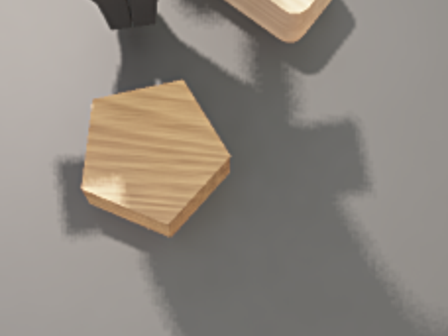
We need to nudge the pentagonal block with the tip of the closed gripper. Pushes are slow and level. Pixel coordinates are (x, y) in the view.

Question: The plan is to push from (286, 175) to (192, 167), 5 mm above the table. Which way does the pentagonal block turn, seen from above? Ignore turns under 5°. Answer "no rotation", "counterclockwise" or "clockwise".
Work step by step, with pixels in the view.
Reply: In the view, it goes mostly left.
The center of mass is at (153, 157). Projected to the push's height, it's at (154, 161).
The push's line passes through the center of mass.
Pushing left, through the center of mass, slides it with almost no turn.
Answer: no rotation
